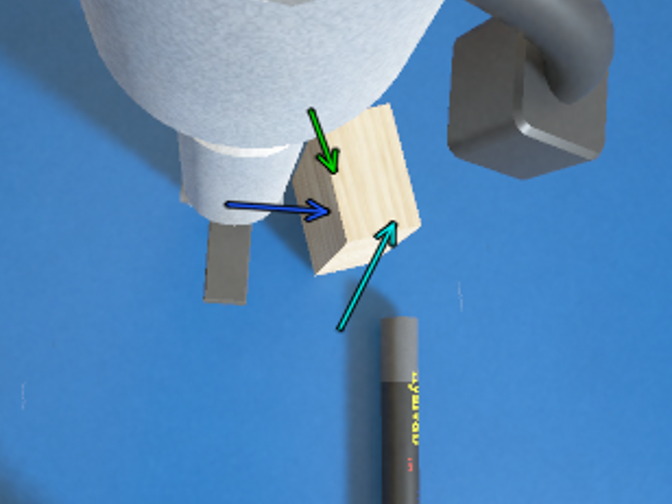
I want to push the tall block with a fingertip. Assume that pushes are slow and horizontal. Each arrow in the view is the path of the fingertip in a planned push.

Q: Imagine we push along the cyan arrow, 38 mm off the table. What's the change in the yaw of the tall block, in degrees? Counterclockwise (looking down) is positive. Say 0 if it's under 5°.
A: 25
